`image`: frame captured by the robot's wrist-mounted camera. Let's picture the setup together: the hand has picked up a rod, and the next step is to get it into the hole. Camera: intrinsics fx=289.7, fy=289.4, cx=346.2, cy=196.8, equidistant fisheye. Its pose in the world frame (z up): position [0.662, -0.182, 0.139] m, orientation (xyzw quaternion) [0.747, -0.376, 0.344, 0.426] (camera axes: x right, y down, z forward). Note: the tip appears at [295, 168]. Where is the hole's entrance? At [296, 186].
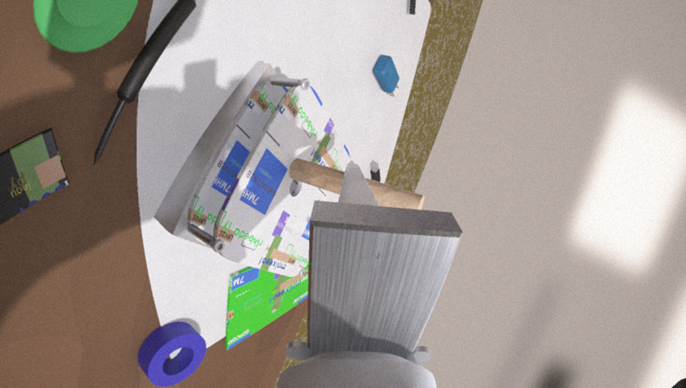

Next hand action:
Shift the rod 10.0 mm toward the bottom of the picture and 8.8 mm away from the viewer. Then guide it straight in.
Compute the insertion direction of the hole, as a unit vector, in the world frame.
[-0.10, 0.00, -1.00]
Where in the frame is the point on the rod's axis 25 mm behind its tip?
[332, 180]
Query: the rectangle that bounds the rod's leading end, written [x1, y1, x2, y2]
[289, 158, 302, 179]
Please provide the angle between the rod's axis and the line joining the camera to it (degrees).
56
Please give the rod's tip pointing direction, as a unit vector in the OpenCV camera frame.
[-0.88, -0.29, 0.38]
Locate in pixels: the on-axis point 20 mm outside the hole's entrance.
[324, 196]
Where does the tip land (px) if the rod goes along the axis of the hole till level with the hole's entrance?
[293, 168]
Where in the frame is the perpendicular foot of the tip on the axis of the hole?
[298, 187]
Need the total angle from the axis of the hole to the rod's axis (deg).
0
